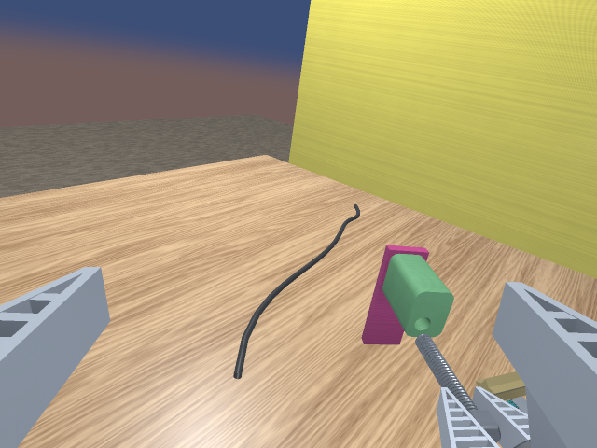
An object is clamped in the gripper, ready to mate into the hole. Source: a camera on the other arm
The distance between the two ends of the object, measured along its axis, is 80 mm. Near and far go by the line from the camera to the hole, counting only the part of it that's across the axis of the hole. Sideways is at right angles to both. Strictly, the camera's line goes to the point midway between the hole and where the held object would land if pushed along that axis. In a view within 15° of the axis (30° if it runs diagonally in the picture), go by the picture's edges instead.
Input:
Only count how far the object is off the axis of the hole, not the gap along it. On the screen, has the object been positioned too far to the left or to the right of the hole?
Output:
It has been positioned too far to the left.
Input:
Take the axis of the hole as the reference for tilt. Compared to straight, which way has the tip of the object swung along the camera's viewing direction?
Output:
Away from the camera
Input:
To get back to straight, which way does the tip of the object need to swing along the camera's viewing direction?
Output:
Toward the camera
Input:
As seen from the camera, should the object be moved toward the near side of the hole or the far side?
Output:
near
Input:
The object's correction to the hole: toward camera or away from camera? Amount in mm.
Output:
Toward camera, 1.6 mm.
